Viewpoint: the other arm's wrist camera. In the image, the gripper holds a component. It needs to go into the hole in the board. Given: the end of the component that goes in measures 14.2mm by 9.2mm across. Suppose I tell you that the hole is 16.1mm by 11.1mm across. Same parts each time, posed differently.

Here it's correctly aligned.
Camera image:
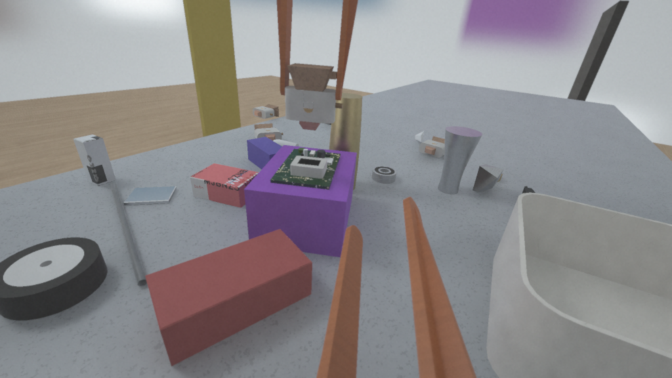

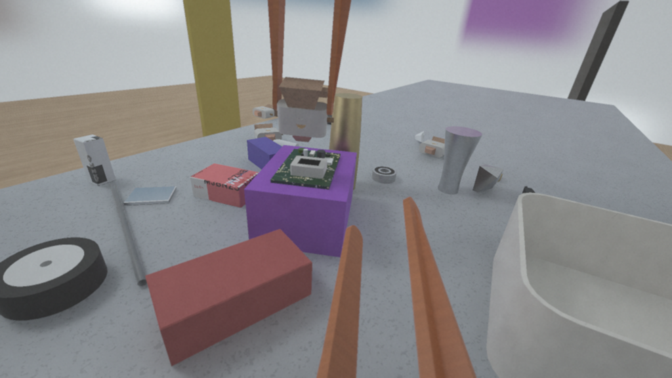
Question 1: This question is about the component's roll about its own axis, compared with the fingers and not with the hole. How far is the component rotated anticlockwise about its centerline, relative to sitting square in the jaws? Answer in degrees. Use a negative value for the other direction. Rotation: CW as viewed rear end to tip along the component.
3
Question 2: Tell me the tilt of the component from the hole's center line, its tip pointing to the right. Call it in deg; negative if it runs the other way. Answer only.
1
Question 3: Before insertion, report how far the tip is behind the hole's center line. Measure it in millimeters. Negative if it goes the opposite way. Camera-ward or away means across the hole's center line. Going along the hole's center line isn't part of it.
5
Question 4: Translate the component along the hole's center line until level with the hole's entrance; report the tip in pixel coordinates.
[302, 159]
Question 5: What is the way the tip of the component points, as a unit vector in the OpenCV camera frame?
[-0.07, 0.78, 0.63]
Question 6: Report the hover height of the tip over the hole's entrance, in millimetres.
16 mm

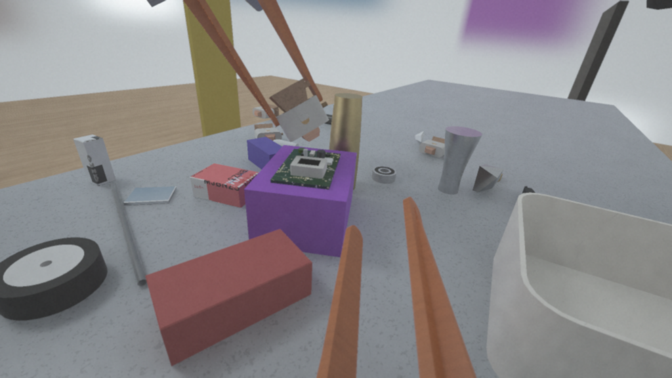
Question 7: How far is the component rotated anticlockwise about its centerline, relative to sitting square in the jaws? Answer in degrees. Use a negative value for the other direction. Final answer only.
0
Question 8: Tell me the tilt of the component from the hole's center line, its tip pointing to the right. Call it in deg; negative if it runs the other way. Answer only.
31
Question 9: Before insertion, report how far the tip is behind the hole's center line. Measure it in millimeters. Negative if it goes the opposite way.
14
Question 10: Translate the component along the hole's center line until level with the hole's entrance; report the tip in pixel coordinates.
[313, 155]
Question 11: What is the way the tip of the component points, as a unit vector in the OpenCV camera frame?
[0.46, 0.82, 0.33]
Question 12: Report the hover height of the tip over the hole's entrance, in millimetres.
14 mm

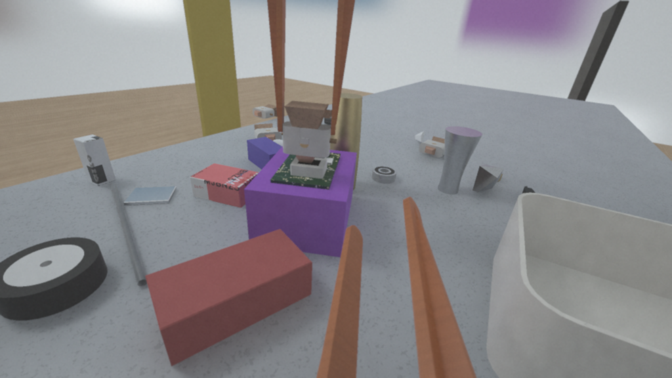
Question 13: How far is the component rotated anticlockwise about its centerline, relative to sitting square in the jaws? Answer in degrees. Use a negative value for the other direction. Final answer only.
-9
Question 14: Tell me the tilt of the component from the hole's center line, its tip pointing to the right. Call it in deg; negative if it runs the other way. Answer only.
0
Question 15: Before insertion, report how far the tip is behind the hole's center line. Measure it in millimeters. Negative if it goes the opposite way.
1
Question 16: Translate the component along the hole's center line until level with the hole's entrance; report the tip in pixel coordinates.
[306, 161]
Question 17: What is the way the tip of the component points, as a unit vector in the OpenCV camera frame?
[-0.06, 0.88, 0.47]
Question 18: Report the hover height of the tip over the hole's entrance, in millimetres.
0 mm

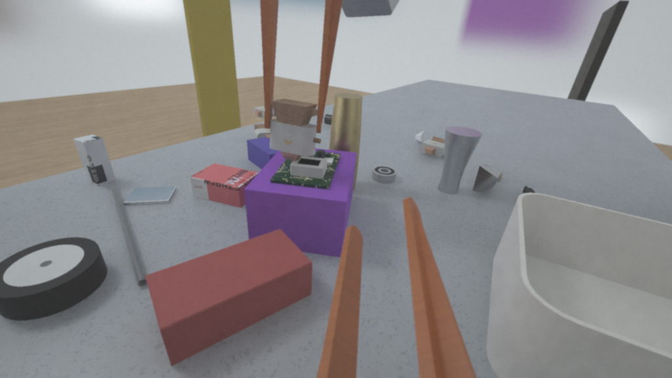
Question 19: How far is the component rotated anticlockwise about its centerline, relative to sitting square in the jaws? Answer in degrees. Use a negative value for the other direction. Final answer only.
-20
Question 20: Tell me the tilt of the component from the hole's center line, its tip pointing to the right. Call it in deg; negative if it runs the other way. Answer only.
-3
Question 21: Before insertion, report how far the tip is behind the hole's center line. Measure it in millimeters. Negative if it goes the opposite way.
4
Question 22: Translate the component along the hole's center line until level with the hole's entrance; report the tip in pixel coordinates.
[291, 159]
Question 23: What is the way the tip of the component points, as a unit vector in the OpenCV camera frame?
[-0.10, 0.91, 0.40]
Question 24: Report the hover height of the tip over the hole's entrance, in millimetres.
0 mm

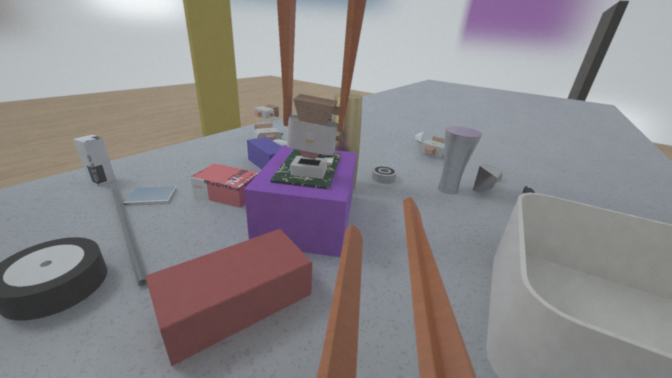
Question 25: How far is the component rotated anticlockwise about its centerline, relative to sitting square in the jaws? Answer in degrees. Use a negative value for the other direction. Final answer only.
0
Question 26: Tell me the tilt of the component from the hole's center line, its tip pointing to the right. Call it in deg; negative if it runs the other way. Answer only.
-5
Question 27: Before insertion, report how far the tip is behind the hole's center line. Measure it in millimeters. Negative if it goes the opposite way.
-3
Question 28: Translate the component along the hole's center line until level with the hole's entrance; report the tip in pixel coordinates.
[309, 163]
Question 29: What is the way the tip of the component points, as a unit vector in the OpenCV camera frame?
[-0.15, 0.87, 0.47]
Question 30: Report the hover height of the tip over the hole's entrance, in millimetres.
5 mm

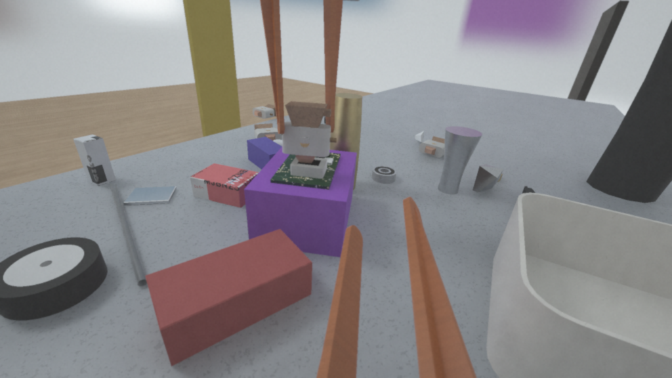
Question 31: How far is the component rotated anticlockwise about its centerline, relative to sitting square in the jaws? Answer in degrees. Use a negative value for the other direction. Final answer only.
-25
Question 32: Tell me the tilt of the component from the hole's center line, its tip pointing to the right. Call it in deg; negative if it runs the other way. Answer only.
0
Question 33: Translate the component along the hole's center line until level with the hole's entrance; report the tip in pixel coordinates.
[306, 161]
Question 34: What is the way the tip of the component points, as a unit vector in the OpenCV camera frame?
[-0.06, 0.91, 0.41]
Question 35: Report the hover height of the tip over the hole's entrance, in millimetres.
0 mm

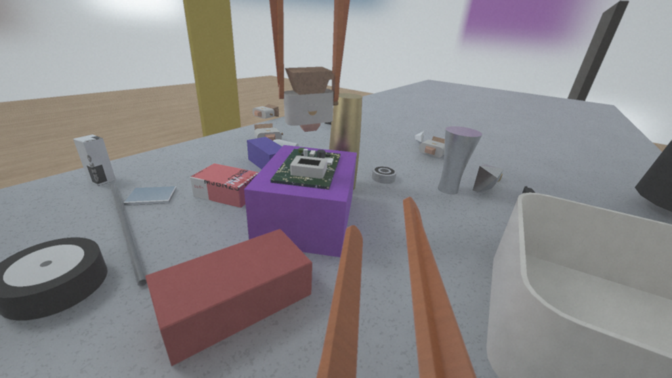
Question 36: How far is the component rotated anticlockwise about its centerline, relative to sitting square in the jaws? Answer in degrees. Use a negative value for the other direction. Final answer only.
12
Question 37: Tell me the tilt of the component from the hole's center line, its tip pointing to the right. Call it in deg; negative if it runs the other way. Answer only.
2
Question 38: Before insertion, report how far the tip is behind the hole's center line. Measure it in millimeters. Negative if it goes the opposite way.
5
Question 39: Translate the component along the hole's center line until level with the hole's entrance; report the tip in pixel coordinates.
[308, 159]
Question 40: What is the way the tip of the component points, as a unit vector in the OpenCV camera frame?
[-0.03, 0.86, 0.51]
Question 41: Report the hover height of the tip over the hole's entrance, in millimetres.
24 mm
